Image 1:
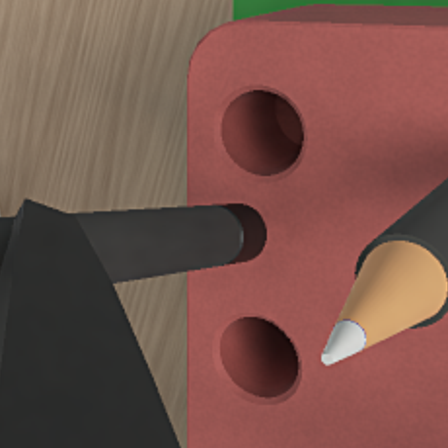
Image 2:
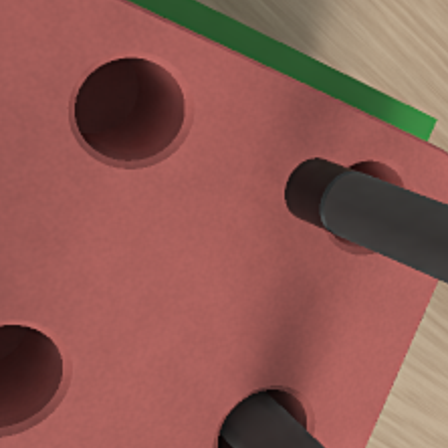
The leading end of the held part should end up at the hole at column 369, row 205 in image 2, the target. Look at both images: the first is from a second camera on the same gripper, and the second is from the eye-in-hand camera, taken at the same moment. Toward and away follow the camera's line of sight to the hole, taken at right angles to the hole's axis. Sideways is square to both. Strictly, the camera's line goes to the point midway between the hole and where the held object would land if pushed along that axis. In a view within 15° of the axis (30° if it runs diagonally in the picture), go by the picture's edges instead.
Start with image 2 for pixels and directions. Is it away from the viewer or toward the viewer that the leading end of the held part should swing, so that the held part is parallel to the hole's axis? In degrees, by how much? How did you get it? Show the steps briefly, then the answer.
If it were straight, the held part would be seen about 26° from end-on
It's seen about 38° from end-on
Its back end leans 38 - 26 = 12° away from the viewer, so its leading end points toward the viewer
Answer: Away, 12°

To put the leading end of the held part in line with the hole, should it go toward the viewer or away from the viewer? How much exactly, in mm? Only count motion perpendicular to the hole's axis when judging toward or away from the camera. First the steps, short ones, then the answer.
Image 2: leading end at [308, 187], hole at [369, 205]
Image 1: leading end at [242, 232], hole at [258, 134]
Let g be the gap along the axis, d the offset away from image 2's camera, and s the offset downward in image 2
s ≈ 1.6 mm
In image 2 it looks -9.5 mm out along the axis: 0.49 g + 0.87 d - 0.01 s = -9.5
In image 1 it looks 9.6 mm out along the axis: 0.43 g - 0.48 d - 0.77 s = 9.6
Solving: g = 8.0 mm, d = -15.4 mm
Answer: Away, 15.4 mm
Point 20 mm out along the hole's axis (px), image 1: [208, 156]
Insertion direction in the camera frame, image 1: [0.60, -0.16, 0.78]
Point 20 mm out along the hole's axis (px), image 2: [426, 233]
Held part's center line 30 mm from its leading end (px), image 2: [436, 239]
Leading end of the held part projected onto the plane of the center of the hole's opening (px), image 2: [288, 177]
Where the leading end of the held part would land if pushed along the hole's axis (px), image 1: [261, 220]
